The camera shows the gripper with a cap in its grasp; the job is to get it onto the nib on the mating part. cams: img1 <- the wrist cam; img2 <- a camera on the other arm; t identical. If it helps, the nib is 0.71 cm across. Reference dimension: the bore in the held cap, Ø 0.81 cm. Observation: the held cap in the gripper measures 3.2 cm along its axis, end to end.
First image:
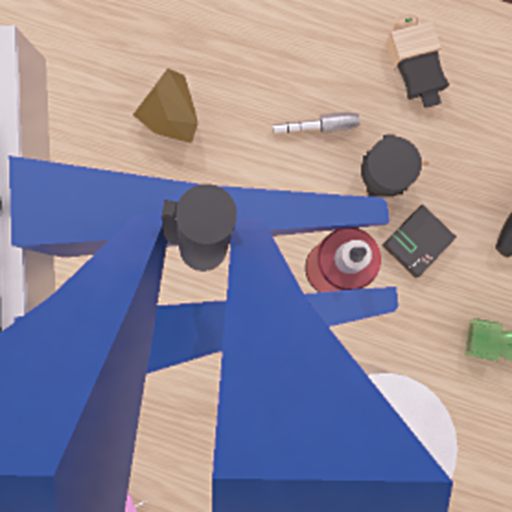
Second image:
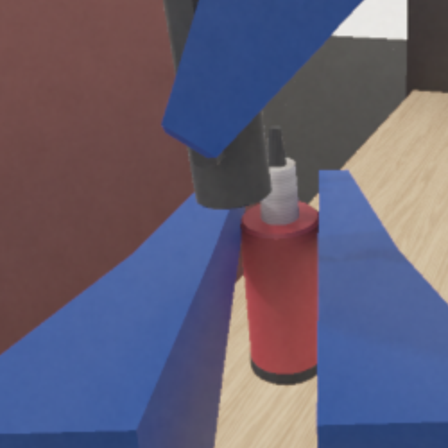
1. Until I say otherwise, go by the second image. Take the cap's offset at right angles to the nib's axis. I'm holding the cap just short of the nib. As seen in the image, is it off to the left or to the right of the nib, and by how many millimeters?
To the left, 6.7 mm
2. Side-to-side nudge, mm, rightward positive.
6.7 mm
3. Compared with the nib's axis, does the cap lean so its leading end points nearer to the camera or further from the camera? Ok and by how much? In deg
Nearer, 5 deg
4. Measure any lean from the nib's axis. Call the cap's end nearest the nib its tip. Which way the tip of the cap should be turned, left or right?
It should be turned to the left.
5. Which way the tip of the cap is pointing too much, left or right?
It points too much to the right.
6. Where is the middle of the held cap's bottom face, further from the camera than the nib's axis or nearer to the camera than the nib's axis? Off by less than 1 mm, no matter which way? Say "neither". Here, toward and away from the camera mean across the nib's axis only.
Nearer
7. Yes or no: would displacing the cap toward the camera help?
No
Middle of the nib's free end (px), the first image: (362, 251)
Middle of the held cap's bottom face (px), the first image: (203, 247)
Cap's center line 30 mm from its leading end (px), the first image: (206, 216)
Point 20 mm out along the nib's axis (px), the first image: (380, 241)
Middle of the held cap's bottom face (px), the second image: (234, 195)
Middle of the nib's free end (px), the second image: (274, 127)
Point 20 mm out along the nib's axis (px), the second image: (267, 13)
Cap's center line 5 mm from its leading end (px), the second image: (229, 159)
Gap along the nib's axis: 2.3 mm
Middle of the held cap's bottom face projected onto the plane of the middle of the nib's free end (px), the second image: (235, 211)
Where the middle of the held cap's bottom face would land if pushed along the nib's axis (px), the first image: (203, 248)
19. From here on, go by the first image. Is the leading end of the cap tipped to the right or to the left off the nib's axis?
Left
